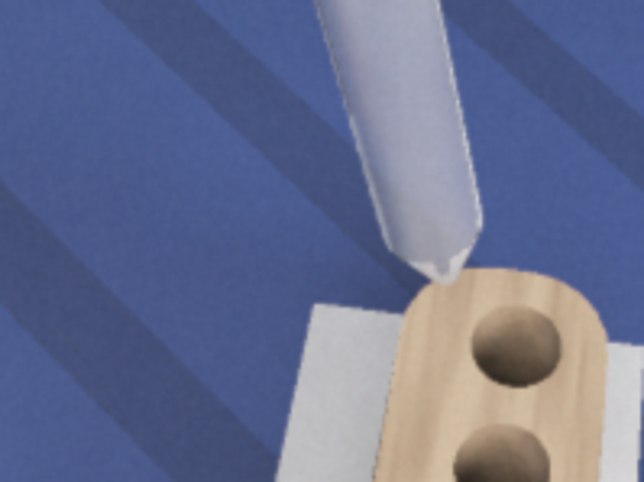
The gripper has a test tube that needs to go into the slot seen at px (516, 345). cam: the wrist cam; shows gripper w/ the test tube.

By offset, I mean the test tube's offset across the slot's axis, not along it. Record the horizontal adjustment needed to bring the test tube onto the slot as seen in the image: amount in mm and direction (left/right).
11.4 mm right
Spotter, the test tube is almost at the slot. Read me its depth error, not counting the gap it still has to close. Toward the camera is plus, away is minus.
+1.6 mm
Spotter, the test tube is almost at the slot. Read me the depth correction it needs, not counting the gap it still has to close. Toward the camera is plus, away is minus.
-1.6 mm
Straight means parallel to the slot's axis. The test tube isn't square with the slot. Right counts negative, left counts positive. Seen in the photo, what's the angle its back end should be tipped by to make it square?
-16°
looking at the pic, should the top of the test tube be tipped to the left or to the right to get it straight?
right
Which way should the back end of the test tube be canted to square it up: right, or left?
It should be canted right.
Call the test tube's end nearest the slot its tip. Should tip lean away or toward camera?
away
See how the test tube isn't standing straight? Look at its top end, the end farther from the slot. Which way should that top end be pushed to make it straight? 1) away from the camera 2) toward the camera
2
